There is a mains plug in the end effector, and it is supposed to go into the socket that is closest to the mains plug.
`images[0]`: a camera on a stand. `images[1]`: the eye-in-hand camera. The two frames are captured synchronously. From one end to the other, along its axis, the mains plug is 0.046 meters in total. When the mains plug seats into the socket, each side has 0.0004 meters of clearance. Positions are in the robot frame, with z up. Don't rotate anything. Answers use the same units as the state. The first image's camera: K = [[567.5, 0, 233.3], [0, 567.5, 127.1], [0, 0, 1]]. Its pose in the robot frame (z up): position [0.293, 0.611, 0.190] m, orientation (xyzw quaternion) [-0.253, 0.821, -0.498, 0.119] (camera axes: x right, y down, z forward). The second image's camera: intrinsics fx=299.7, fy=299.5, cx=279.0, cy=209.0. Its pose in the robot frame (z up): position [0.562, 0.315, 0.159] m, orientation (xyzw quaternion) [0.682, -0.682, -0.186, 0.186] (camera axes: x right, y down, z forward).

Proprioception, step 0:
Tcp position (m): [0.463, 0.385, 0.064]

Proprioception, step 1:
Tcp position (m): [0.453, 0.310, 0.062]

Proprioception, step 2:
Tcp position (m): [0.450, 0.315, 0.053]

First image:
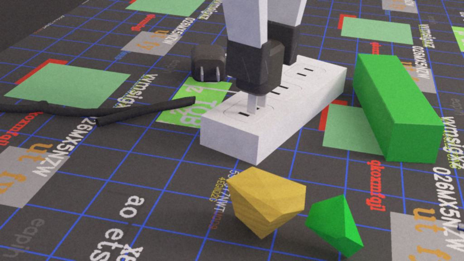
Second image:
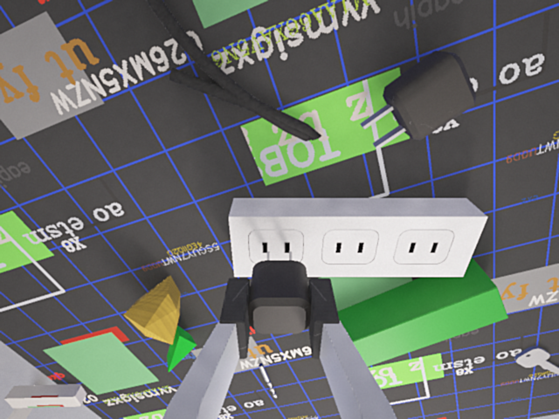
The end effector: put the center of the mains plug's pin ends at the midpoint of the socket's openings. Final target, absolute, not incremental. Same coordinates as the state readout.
[0.454, 0.317, 0.052]

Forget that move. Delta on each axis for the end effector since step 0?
[-0.013, -0.070, -0.011]

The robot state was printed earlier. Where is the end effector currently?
[0.450, 0.315, 0.053]
